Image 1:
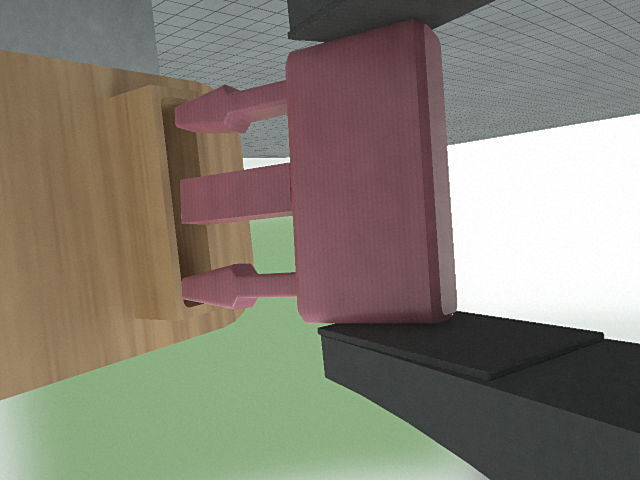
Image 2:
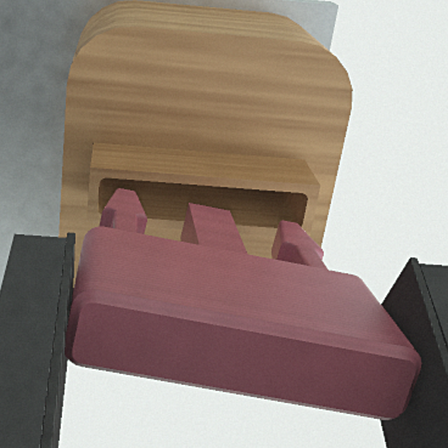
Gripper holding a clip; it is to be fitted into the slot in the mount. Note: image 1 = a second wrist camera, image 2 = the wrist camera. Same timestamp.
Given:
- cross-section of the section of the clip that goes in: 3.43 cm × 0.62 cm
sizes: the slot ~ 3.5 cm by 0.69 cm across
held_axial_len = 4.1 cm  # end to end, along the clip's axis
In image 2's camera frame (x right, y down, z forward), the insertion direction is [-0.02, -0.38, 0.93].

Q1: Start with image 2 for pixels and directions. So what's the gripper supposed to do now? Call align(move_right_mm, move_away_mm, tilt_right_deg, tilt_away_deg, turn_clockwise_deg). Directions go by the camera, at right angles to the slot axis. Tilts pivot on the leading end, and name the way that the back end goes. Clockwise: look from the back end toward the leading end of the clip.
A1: align(0.4, -2.0, -2, 7, -7)
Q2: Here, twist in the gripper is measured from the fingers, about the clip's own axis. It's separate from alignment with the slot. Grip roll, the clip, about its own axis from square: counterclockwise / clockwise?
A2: clockwise
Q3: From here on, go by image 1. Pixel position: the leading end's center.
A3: x=191, y=203
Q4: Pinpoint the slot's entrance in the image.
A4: x=188, y=202
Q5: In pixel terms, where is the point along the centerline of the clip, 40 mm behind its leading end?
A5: x=430, y=171
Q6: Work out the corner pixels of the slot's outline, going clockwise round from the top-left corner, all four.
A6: x=159, y=95, x=192, y=100, x=214, y=300, x=184, y=308
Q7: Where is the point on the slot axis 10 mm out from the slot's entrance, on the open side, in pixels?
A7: x=231, y=197
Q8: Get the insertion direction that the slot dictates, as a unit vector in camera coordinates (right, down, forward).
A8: [-0.81, 0.05, 0.58]
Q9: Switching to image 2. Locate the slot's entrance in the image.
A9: x=202, y=204
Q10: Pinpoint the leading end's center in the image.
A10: x=204, y=223
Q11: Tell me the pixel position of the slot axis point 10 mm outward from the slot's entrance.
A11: x=209, y=232
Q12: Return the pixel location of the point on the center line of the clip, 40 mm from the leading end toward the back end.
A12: x=243, y=354
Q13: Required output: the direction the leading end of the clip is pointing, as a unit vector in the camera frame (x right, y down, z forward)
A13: [-0.02, -0.26, 0.97]
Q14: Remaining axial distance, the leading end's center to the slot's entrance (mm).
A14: 3.0 mm
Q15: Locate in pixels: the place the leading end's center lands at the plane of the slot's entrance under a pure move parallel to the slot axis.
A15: x=202, y=214
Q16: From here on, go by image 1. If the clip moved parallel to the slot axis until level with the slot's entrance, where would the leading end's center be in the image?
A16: x=179, y=204
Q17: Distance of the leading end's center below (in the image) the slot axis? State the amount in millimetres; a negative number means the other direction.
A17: 0.2
